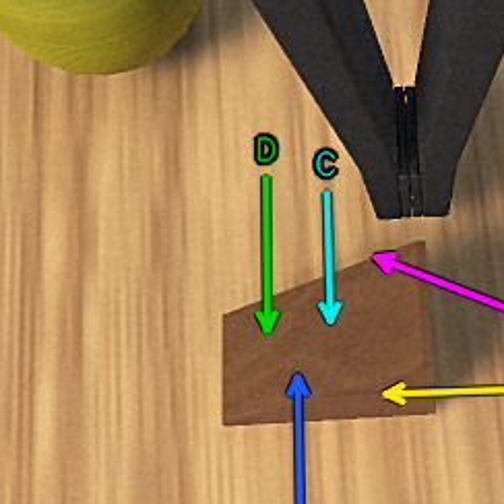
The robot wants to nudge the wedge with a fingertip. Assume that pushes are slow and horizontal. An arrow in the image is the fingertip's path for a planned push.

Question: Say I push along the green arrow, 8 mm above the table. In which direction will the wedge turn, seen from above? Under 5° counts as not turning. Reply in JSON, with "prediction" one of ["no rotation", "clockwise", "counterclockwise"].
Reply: {"prediction": "counterclockwise"}
